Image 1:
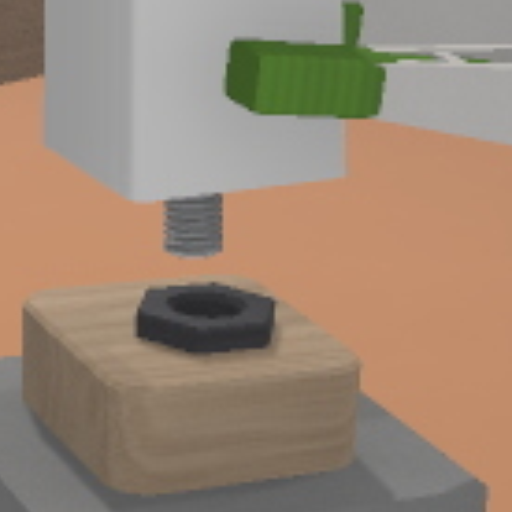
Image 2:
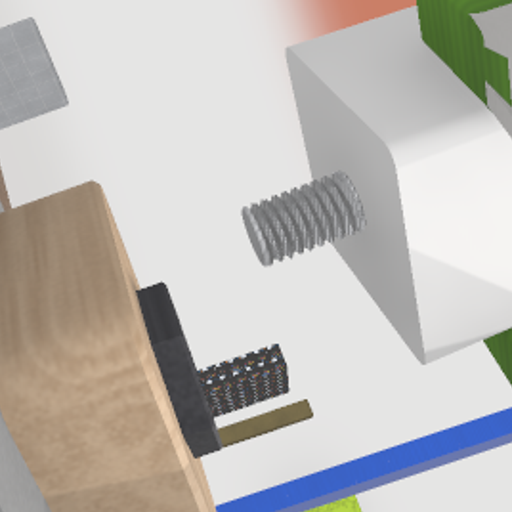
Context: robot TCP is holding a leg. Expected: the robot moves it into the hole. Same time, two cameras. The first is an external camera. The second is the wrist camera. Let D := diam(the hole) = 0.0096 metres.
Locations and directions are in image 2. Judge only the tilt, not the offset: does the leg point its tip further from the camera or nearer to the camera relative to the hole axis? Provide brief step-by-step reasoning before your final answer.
If it were straight, the leg would be seen about 96° from end-on
It's seen about 98° from end-on
Its tail end leans 98 - 96 = 2° further from the camera, so its tip points nearer to the camera
=> Nearer

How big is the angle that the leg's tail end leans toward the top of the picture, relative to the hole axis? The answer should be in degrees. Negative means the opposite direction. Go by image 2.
1

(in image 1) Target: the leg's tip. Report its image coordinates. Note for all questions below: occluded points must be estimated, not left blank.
[193, 249]

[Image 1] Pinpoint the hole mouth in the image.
[207, 304]

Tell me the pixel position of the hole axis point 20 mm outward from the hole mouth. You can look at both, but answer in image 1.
[213, 166]

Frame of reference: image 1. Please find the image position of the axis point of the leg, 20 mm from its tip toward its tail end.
[192, 103]

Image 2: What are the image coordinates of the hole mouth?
[194, 365]

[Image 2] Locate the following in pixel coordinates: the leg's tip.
[253, 237]

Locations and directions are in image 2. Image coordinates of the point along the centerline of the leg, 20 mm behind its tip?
[410, 178]

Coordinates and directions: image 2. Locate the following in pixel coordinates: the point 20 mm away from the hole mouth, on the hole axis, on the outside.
[355, 310]

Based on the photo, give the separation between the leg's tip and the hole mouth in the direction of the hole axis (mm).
11.6 mm

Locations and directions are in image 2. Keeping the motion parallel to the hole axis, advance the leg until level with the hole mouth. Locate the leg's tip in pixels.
[161, 269]

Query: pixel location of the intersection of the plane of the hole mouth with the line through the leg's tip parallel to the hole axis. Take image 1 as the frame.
[189, 331]

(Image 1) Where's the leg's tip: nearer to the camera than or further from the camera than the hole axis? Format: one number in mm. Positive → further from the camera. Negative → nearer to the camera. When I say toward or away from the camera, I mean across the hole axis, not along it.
-11.8

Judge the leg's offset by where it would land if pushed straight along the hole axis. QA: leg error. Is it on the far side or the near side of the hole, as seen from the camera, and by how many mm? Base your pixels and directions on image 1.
Near side, 11.8 mm
